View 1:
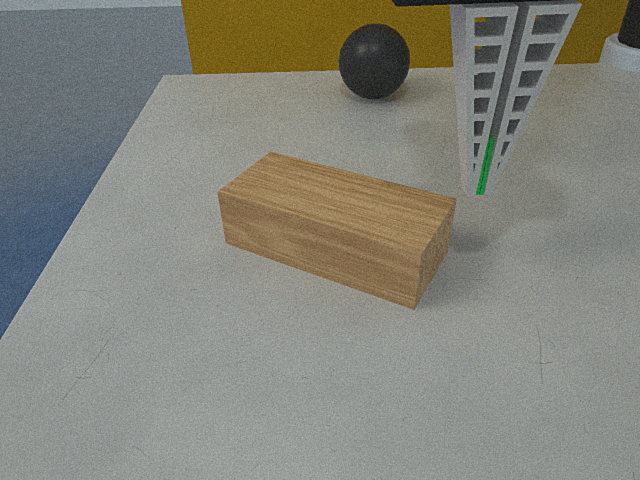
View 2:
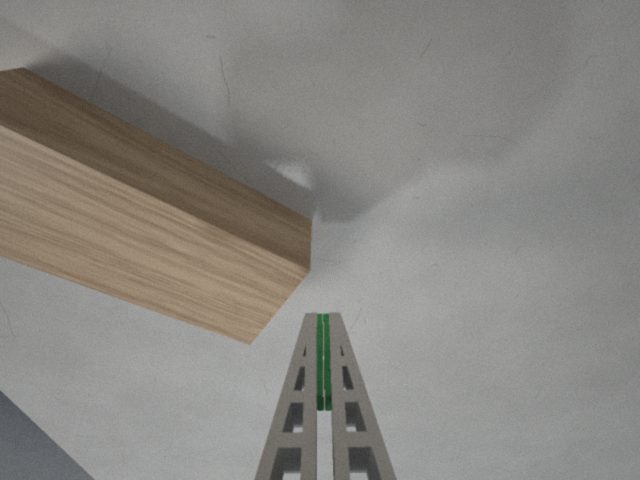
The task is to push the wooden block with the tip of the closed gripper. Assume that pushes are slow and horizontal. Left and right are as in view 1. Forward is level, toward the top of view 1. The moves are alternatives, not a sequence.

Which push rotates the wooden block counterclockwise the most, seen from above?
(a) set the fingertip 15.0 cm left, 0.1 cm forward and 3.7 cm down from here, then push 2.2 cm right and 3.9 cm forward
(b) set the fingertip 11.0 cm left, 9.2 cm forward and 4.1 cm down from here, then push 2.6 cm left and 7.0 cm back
(b)

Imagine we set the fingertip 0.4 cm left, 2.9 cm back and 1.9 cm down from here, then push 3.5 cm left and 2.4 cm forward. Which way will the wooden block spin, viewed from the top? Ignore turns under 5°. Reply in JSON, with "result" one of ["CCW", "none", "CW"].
{"result": "none"}

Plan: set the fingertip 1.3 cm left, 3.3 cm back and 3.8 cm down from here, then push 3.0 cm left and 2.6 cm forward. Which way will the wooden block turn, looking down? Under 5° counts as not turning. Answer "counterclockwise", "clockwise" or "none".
none

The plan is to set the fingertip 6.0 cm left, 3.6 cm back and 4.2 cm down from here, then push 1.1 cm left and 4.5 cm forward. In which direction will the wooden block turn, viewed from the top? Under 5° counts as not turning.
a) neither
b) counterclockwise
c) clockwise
b

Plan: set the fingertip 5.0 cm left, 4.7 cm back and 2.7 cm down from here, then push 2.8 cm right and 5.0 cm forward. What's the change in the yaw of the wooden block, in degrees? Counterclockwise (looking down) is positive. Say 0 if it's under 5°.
30

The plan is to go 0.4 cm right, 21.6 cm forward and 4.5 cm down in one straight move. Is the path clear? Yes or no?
Yes
